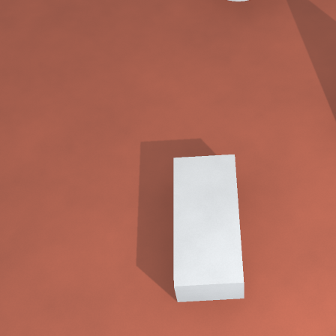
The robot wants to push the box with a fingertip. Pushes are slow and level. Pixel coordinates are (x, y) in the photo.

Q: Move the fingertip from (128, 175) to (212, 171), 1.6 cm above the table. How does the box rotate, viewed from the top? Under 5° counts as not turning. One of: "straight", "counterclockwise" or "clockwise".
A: clockwise
